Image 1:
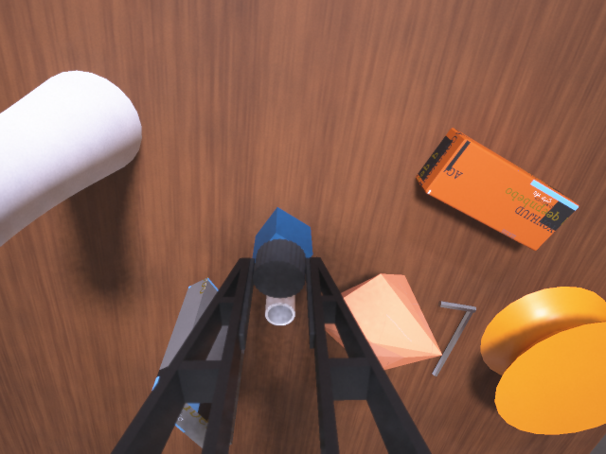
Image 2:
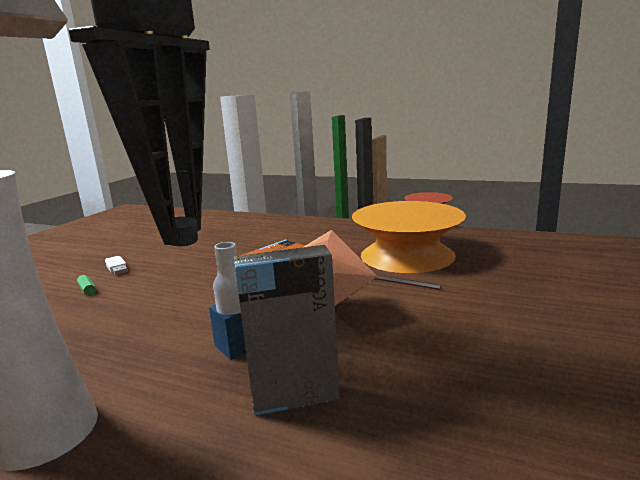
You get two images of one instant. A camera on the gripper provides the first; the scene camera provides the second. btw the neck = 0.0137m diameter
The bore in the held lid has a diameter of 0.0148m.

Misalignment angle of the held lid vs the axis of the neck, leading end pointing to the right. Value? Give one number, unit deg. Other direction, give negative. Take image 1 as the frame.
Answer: 3
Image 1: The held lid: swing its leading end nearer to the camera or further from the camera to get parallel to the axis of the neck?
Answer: Further
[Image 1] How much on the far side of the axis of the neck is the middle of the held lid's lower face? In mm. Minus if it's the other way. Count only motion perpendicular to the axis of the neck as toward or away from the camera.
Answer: -32.4
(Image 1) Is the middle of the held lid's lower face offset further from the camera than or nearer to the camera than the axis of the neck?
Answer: Nearer
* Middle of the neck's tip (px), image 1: (280, 314)
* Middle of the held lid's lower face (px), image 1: (281, 258)
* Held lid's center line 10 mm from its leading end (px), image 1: (279, 275)
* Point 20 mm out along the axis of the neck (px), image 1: (278, 348)
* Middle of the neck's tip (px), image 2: (224, 245)
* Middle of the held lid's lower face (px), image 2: (182, 240)
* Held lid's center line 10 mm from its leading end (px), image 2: (181, 226)
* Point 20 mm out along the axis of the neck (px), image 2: (220, 215)
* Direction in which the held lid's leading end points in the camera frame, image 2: [-0.05, 0.91, 0.42]
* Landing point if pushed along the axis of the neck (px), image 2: (182, 242)
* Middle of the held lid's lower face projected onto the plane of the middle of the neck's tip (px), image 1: (281, 255)
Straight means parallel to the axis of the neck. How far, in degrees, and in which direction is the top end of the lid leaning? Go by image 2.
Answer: 4° to the right
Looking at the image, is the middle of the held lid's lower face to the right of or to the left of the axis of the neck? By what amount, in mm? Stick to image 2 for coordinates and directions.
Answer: Left, 26.3 mm
